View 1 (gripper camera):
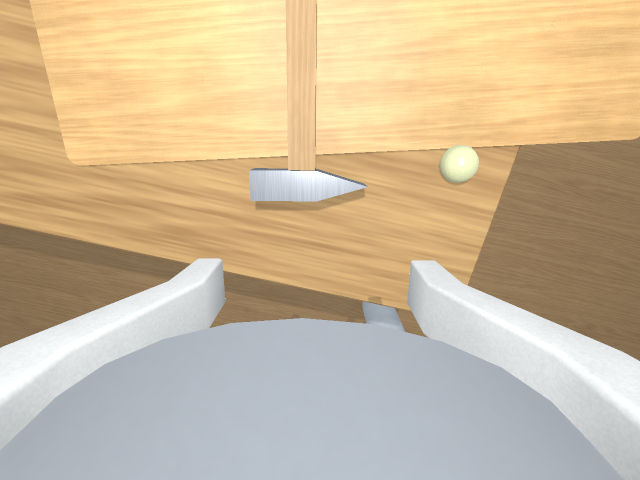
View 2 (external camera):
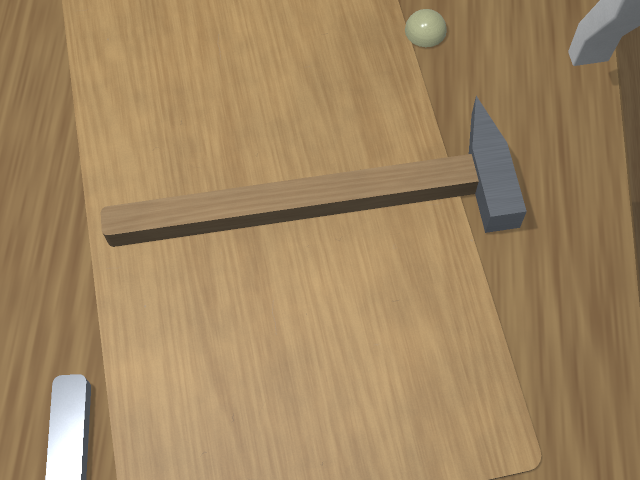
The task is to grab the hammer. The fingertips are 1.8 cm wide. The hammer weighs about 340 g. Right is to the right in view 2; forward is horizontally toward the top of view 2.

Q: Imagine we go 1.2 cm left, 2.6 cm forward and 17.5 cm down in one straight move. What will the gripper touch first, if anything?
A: The hammer
